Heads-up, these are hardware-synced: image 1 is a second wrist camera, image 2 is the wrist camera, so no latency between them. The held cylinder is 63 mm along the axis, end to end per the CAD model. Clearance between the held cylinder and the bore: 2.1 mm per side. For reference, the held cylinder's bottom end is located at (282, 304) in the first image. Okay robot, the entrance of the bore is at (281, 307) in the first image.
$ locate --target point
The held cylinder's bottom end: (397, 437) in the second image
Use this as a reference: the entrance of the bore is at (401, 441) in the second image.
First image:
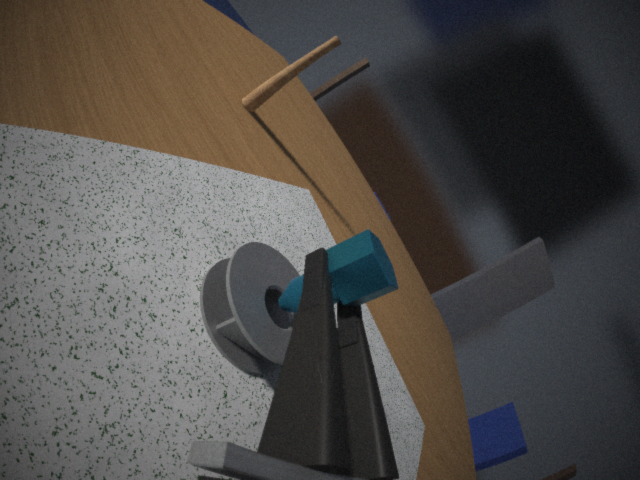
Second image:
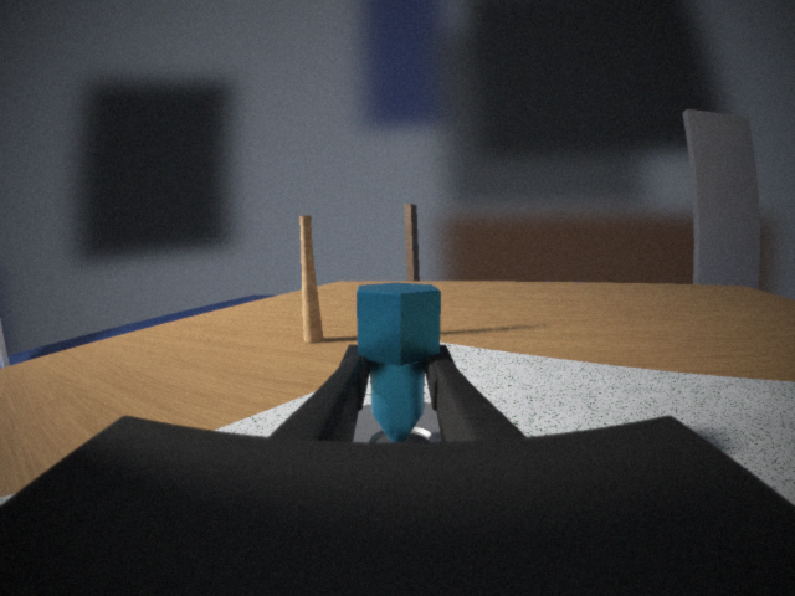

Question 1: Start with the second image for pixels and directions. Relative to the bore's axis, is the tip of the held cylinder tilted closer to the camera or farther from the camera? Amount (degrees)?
0°
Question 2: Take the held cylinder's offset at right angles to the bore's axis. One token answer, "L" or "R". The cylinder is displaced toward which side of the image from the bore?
L
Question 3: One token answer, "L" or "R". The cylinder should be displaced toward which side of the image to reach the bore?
R
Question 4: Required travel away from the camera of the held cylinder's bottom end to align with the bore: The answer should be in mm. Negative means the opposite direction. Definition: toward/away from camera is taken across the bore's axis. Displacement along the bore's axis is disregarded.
0
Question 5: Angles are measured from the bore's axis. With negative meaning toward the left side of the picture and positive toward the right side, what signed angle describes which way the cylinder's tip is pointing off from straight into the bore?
-2°
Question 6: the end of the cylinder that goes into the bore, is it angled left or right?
left
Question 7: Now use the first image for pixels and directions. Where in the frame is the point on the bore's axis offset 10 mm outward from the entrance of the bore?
(294, 301)
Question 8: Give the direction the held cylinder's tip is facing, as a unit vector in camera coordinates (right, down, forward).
[-0.84, 0.43, 0.34]
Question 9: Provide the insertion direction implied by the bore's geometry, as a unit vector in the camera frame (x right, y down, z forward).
[-0.81, 0.46, 0.36]
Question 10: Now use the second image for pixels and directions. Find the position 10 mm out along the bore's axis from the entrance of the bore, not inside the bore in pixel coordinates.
(400, 421)
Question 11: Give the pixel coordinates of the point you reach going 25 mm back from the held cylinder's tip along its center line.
(397, 382)
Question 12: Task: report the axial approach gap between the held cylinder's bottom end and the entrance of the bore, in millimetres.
2
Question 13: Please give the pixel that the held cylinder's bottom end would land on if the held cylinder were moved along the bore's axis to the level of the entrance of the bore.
(397, 442)
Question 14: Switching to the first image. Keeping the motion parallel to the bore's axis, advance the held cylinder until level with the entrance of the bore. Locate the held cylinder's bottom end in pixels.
(279, 305)
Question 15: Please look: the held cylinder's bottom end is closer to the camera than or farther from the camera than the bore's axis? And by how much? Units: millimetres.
1 mm closer
